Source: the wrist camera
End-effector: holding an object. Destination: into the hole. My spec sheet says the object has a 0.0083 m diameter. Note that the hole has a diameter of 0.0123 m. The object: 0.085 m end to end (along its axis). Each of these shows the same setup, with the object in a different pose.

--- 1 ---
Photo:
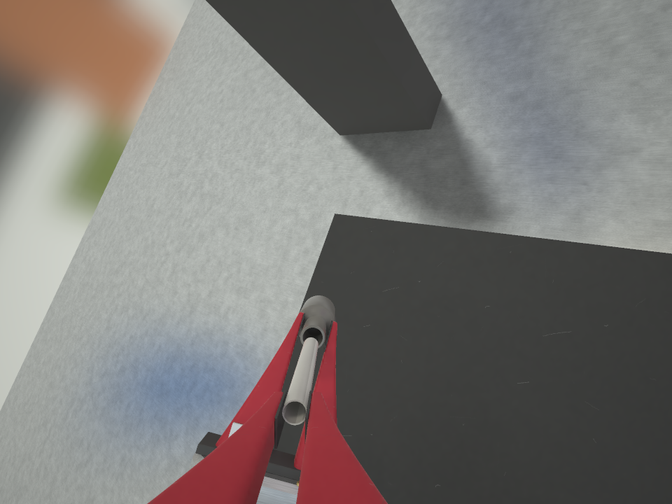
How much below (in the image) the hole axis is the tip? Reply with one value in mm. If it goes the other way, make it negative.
0.0
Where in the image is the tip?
x=310, y=344

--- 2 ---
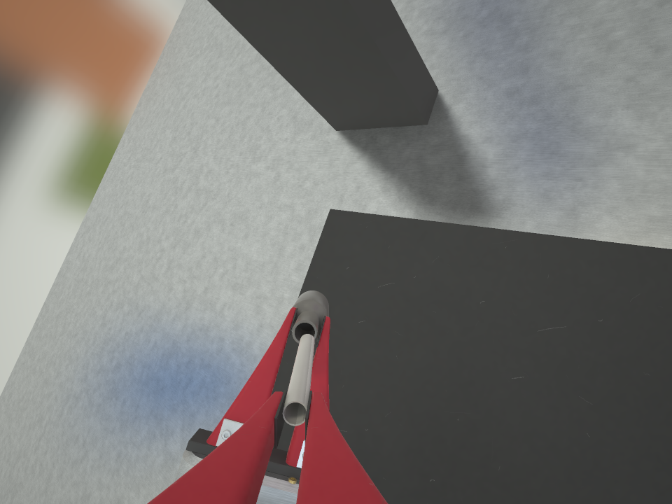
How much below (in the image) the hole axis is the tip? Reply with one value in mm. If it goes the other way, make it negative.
1.6
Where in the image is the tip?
x=307, y=341

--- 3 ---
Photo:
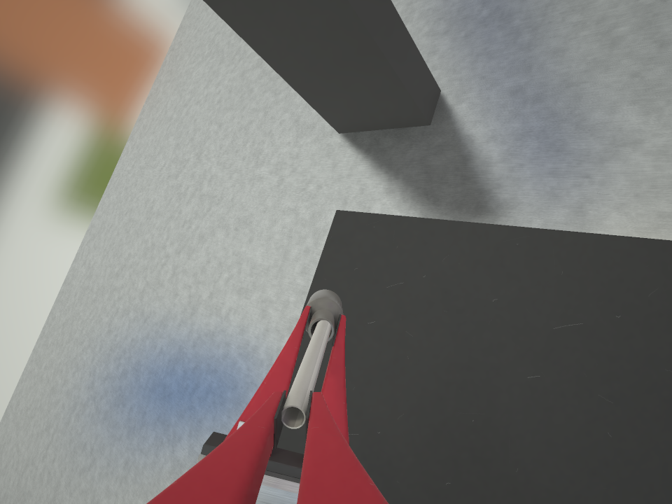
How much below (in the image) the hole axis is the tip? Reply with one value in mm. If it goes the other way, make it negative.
-3.9
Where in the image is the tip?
x=323, y=327

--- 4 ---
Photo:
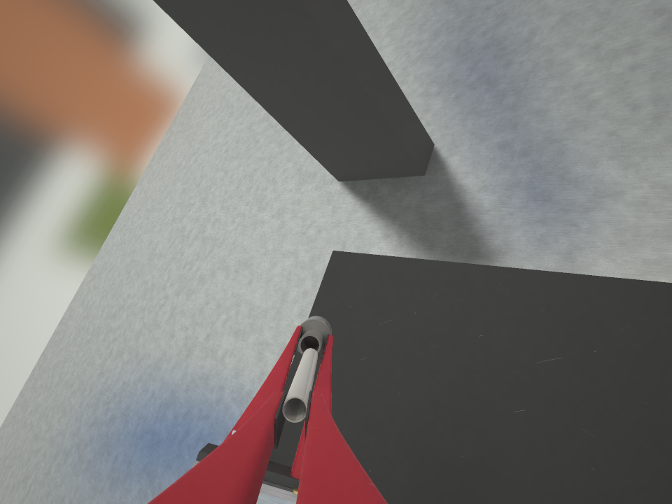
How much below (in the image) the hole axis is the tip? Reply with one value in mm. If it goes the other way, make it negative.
1.1
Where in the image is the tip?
x=310, y=355

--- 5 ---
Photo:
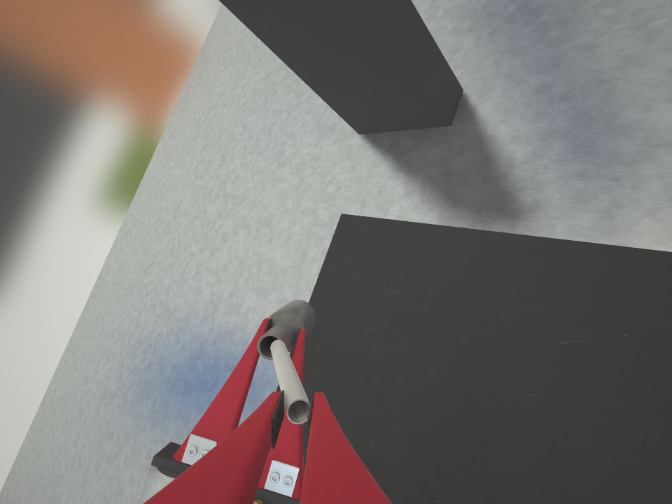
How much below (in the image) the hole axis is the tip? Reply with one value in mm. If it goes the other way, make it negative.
-0.6
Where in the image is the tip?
x=277, y=347

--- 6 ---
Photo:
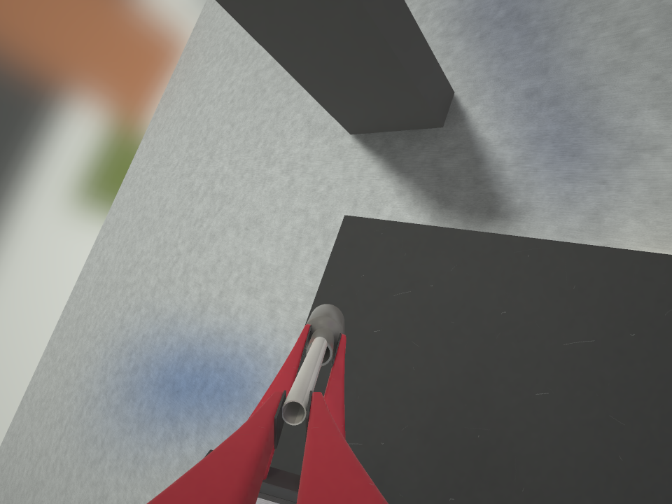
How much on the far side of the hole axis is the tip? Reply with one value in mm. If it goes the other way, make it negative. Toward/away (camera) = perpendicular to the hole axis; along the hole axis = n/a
-5.9
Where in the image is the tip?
x=320, y=344

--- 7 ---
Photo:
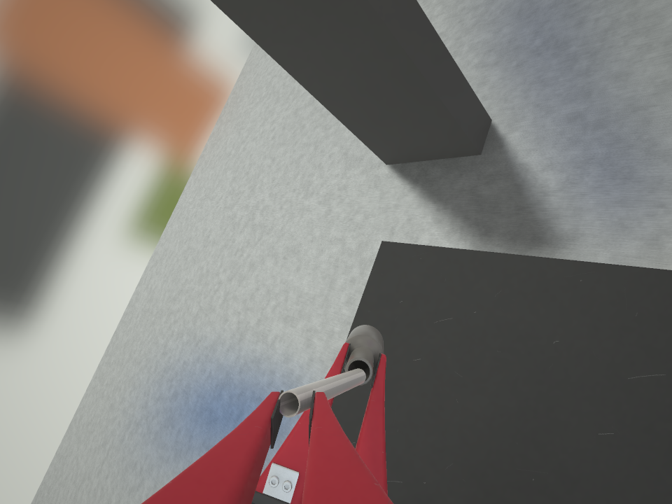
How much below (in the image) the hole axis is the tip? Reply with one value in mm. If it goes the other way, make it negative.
2.4
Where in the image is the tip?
x=358, y=376

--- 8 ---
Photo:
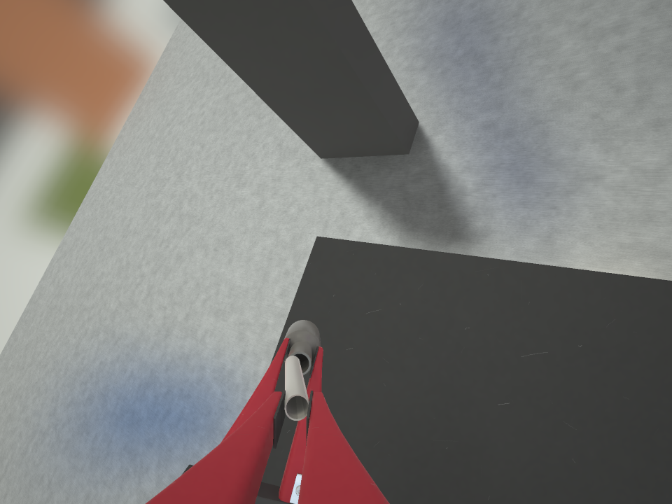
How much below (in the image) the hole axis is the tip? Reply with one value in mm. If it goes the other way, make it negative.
-4.9
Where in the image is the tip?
x=292, y=363
